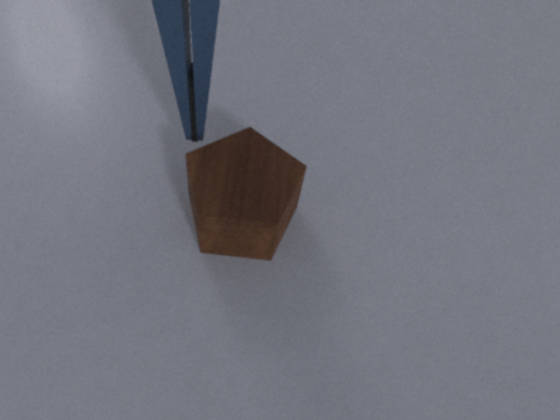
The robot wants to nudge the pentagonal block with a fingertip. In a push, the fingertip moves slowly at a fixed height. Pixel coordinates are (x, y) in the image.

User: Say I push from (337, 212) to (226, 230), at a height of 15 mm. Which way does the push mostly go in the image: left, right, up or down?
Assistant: left

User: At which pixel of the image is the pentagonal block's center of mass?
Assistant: (242, 197)

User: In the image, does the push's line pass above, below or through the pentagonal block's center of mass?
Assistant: Below it

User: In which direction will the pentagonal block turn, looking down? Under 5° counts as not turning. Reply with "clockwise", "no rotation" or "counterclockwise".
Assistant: clockwise
